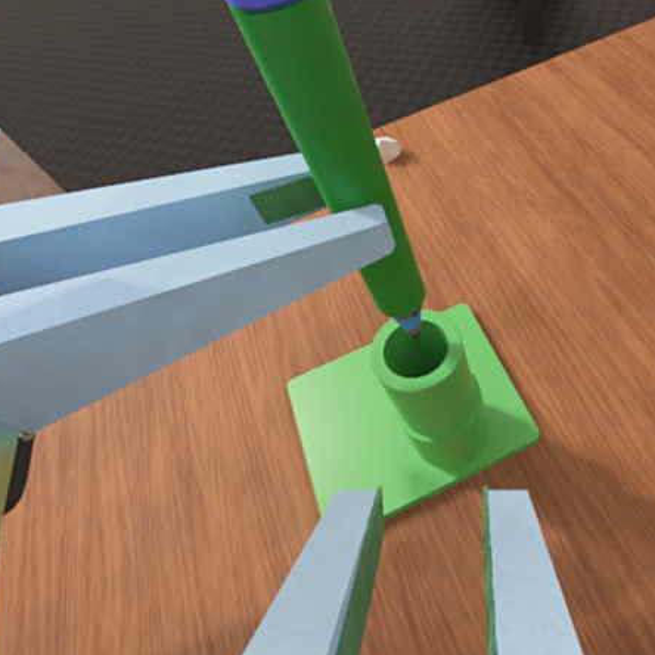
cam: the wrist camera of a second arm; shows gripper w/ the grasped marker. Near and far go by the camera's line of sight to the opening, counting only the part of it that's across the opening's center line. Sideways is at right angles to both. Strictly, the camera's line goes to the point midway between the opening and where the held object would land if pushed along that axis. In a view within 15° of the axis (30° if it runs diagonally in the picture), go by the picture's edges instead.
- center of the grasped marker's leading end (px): [417, 338]
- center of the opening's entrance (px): [415, 348]
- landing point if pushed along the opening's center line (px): [418, 339]
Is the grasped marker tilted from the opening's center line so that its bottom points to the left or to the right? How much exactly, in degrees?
0 degrees
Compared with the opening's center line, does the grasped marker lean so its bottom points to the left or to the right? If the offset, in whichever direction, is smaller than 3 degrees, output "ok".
ok
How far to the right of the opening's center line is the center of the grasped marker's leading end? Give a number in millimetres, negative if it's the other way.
2
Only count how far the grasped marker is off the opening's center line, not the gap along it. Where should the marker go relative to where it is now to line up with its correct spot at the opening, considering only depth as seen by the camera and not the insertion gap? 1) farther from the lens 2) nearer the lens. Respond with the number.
2
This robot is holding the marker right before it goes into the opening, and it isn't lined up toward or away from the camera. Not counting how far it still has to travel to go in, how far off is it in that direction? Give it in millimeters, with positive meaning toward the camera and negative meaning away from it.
-3 mm
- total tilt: 0 degrees
